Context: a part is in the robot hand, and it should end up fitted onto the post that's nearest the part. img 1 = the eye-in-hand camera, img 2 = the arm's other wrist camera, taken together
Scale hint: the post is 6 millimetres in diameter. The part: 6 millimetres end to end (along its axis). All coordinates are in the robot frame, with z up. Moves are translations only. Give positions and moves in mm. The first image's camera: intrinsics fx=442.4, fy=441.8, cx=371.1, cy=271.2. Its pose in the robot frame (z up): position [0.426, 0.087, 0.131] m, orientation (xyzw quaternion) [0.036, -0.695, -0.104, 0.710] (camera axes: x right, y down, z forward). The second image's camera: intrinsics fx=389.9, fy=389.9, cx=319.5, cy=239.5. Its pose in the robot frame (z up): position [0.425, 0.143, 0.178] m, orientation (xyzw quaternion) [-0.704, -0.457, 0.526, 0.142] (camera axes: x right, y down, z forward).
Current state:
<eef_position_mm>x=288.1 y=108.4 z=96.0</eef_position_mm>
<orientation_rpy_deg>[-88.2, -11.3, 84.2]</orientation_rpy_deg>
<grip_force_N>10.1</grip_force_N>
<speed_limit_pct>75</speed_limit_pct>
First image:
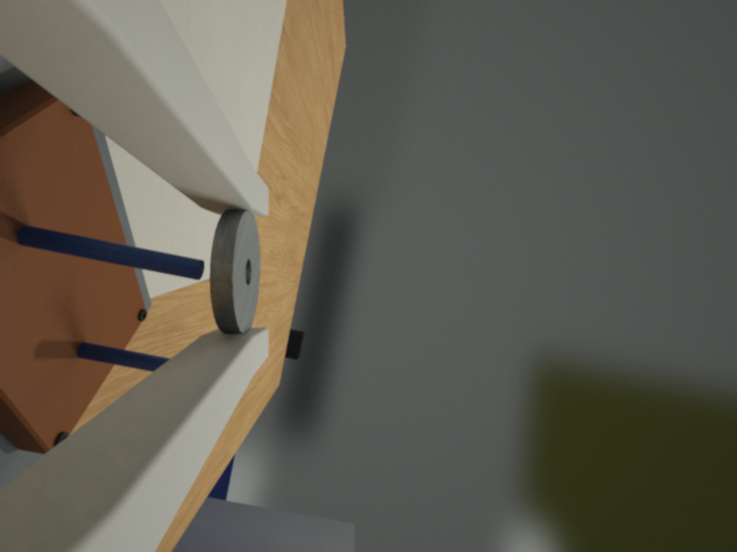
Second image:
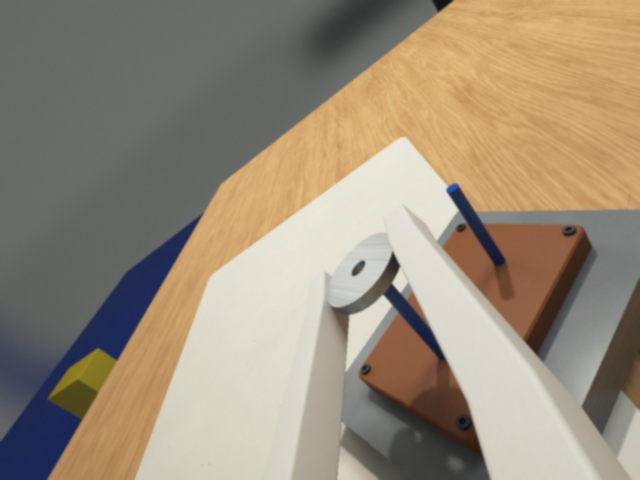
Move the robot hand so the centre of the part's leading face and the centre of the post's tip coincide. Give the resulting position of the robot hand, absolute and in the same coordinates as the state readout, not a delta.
x=284.8 y=110.1 z=87.2
